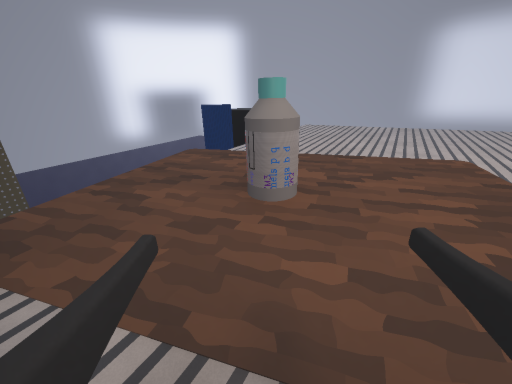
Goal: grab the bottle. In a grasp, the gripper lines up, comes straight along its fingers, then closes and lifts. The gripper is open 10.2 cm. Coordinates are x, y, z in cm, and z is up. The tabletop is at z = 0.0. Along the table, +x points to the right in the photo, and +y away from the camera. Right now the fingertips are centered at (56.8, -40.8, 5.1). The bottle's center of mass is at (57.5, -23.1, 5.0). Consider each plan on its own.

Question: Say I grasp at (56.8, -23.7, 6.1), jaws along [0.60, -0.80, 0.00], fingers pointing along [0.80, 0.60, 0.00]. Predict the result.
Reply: It's held firmly, and lifts cleanly.

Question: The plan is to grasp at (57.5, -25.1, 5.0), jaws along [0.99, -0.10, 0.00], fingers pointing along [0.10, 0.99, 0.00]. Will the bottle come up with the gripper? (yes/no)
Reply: no

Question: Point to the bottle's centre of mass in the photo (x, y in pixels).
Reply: (272, 149)
